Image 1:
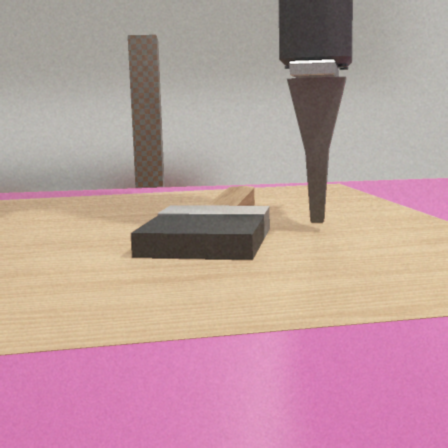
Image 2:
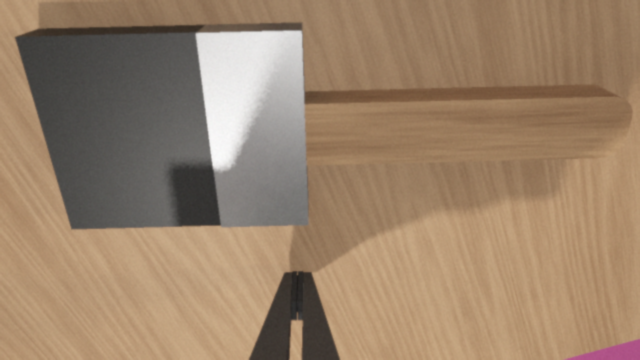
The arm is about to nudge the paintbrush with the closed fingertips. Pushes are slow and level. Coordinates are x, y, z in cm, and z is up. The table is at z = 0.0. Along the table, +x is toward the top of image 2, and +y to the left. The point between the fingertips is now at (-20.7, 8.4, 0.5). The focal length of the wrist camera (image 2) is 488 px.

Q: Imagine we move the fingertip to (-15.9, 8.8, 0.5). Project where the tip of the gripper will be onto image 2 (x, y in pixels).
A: (282, 146)

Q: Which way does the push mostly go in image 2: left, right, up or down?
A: up

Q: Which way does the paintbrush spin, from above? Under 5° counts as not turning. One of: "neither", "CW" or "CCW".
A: neither
